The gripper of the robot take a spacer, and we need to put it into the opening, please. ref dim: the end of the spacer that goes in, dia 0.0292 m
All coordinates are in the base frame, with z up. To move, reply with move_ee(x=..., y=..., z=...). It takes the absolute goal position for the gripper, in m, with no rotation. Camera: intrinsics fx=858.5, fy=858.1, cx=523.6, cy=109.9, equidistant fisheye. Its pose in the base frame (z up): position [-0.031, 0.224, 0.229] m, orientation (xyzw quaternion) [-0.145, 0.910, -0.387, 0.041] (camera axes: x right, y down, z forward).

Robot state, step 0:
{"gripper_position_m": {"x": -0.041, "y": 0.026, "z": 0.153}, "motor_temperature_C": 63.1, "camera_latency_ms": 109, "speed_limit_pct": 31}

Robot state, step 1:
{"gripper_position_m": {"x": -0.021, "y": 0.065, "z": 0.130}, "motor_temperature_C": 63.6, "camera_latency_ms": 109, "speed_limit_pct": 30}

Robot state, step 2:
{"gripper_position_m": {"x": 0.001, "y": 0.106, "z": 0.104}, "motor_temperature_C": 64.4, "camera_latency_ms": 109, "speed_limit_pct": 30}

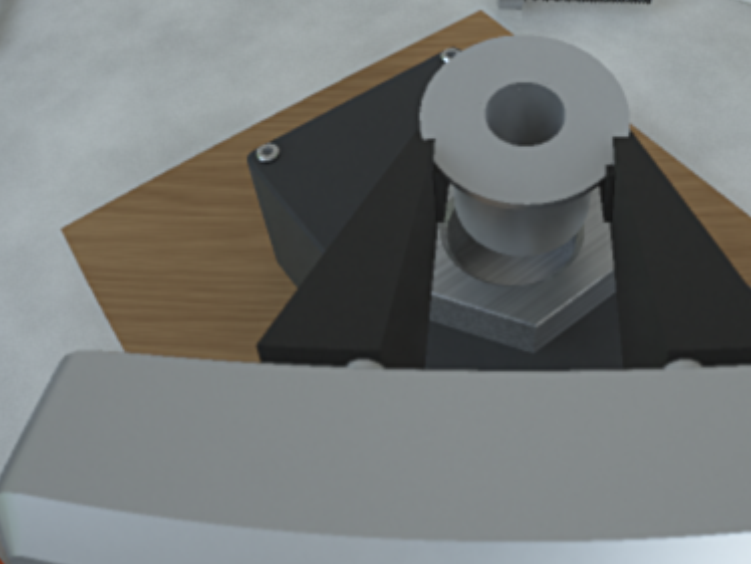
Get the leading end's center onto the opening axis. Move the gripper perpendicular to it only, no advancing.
move_ee(x=0.003, y=0.106, z=0.104)
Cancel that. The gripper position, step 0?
{"x": -0.041, "y": 0.026, "z": 0.153}
